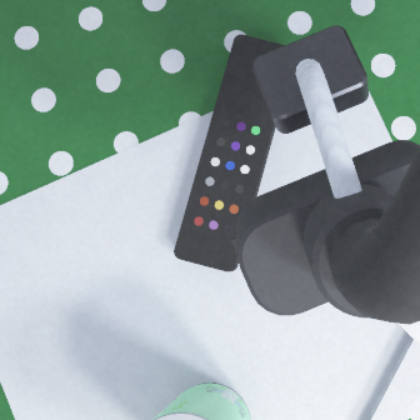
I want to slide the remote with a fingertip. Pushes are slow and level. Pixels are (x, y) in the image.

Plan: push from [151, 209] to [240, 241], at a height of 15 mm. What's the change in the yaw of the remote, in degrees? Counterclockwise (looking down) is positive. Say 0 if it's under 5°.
26
